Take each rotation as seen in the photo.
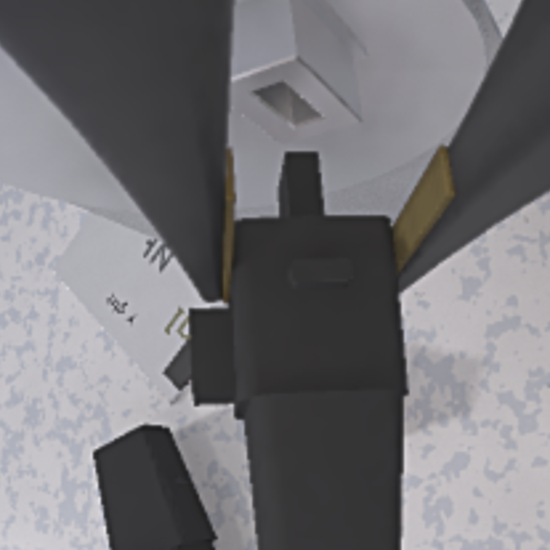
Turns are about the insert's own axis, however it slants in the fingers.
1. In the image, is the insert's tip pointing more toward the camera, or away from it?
Away
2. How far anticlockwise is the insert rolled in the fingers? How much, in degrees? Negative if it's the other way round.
0
